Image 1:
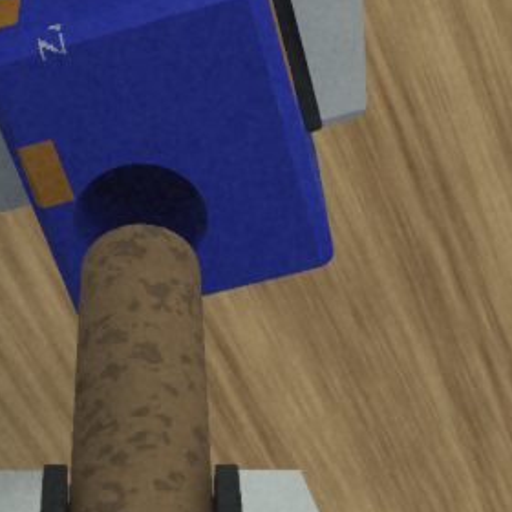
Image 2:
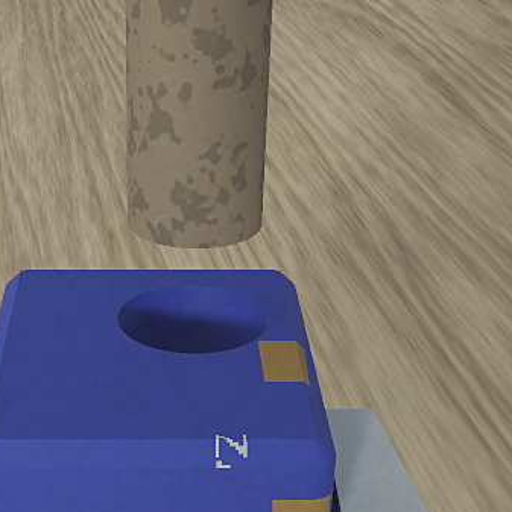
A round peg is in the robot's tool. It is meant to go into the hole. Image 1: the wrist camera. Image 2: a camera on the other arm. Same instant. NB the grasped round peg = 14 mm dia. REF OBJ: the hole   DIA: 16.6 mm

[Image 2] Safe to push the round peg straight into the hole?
Yes. It's lined up and straight, so push it straight in.
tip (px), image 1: (140, 274)
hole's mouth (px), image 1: (140, 221)
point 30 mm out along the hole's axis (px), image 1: (140, 375)
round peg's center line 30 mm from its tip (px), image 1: (141, 444)
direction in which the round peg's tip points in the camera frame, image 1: [-0.01, -0.65, 0.76]
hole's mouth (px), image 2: (192, 317)
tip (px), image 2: (194, 222)
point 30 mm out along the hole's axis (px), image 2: (198, 41)
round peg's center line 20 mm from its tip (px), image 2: (198, 28)
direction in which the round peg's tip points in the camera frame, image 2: [0.00, 0.87, 0.50]
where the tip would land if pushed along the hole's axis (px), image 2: (192, 317)
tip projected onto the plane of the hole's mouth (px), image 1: (140, 221)
